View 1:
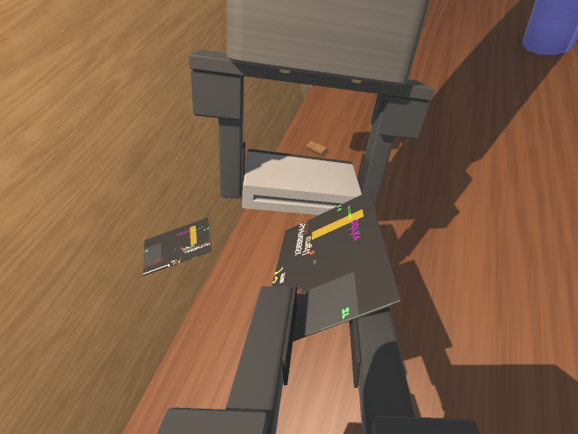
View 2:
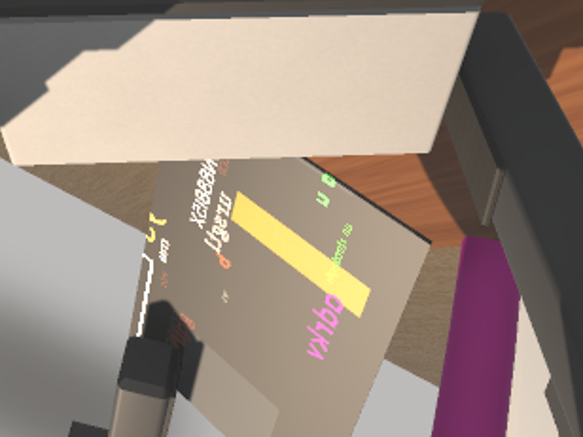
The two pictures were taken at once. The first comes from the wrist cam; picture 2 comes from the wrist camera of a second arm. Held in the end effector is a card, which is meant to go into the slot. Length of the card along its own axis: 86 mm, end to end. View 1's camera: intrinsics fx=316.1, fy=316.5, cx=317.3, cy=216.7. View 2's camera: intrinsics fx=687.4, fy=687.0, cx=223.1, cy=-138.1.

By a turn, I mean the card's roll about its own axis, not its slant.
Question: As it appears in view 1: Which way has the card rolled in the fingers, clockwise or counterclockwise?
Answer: Counterclockwise
